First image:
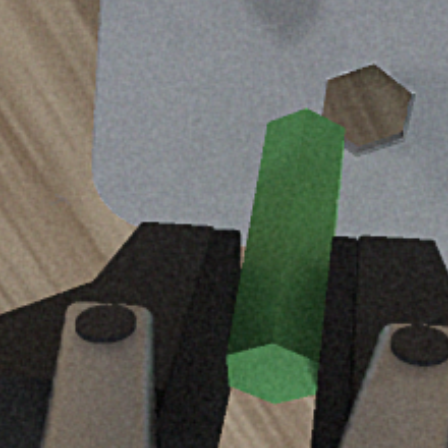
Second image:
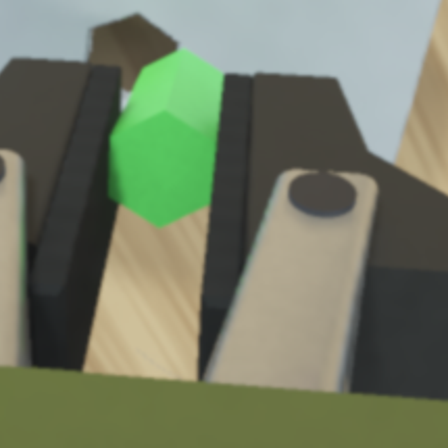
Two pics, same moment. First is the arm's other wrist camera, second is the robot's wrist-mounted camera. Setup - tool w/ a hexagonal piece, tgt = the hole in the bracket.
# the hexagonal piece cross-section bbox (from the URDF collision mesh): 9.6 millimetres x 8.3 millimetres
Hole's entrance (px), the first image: x=365, y=110
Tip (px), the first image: x=306, y=141
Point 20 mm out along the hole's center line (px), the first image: x=360, y=188
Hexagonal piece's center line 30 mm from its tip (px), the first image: x=274, y=369
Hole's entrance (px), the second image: x=131, y=59
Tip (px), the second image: x=182, y=93
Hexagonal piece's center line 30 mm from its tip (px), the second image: x=162, y=168
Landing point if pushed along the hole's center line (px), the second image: x=187, y=57
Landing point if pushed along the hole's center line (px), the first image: x=310, y=113

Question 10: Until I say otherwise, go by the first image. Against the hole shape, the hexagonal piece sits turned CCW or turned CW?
CCW

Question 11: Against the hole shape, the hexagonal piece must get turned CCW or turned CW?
CW

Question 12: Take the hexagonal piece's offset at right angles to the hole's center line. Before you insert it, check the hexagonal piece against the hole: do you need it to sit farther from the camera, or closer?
Closer

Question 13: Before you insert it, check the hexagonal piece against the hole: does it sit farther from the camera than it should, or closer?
Farther

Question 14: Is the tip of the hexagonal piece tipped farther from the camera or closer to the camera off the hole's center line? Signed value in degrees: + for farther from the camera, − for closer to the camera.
-19.1

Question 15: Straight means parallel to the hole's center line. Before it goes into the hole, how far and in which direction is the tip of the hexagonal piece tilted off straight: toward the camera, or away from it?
19.1° toward the camera

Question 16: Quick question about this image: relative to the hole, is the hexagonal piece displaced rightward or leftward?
It's displaced leftward.

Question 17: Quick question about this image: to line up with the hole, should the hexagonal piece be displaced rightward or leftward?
It should be displaced rightward.

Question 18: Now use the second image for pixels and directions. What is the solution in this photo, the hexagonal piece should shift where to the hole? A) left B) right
A
